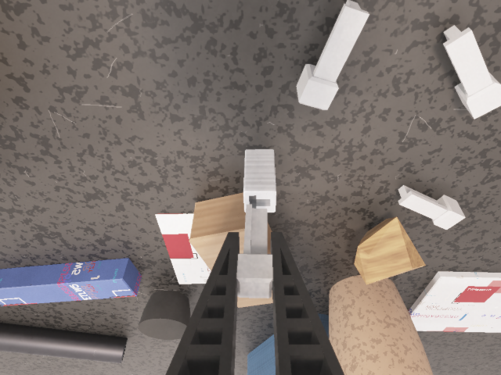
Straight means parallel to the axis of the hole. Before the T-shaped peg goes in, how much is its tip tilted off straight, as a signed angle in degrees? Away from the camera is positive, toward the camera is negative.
+2°
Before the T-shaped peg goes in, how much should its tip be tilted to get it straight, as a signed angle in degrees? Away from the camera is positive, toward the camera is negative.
-2°
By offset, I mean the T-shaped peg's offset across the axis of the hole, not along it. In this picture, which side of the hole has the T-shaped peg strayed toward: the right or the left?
It has strayed toward the left.
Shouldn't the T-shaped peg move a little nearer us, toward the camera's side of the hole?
No
